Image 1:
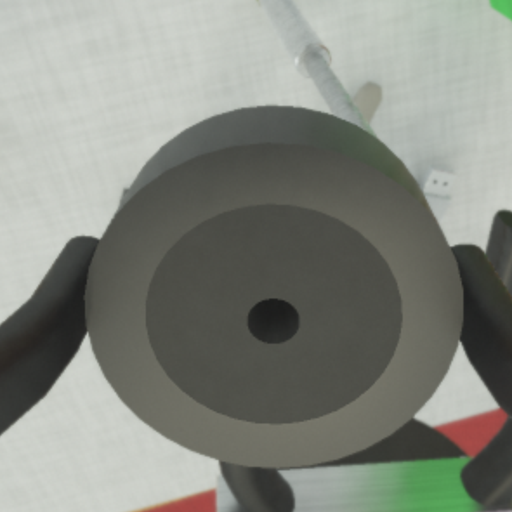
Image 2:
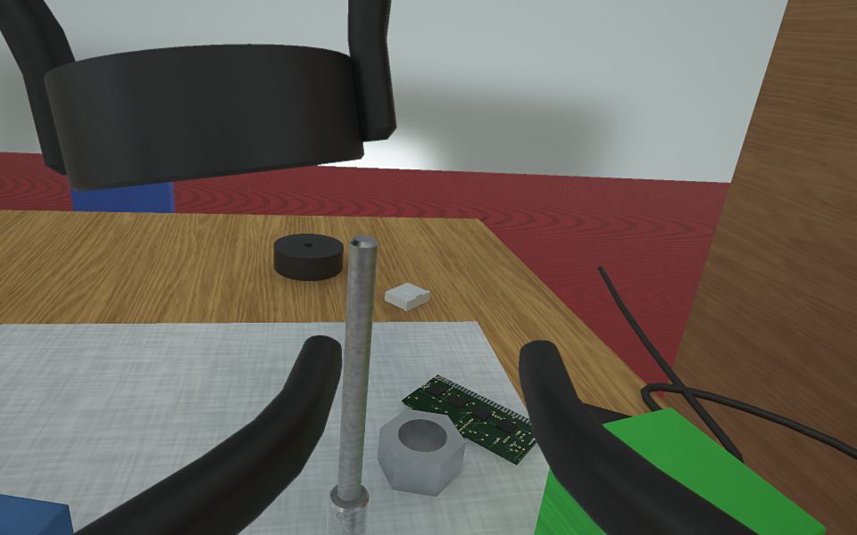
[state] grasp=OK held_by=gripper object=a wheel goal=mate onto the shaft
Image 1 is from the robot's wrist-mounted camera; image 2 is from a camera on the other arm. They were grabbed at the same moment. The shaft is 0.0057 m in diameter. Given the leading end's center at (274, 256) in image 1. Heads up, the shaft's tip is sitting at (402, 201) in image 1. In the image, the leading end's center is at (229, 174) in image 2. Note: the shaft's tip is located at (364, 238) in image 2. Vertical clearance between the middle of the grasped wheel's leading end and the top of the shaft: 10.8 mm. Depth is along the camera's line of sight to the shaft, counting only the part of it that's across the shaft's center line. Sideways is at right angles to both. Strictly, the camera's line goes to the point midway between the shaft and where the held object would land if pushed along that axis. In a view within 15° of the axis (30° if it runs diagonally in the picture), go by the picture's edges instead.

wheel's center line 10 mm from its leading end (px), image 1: (274, 289)
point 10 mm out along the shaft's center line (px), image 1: (423, 234)
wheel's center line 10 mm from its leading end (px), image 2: (219, 119)
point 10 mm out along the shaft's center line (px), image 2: (367, 190)
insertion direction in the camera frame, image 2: [-0.10, 0.92, 0.38]
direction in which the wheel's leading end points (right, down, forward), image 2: [0.11, 0.97, 0.21]
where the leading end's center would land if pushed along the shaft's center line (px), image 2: (231, 227)
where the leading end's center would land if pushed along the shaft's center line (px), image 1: (263, 218)
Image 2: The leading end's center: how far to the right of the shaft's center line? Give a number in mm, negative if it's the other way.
-25.7
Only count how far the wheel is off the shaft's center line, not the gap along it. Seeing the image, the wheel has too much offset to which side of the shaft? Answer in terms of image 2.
The left
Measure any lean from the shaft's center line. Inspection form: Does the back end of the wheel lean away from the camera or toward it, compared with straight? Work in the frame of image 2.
The back end leans 13° away from the camera.
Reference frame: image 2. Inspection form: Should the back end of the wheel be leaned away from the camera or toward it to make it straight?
The back end should be leaned 13° toward the camera.
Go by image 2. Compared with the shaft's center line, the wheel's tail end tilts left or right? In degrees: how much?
9° left
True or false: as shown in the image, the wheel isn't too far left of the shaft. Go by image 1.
False
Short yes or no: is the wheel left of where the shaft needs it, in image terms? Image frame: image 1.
Yes
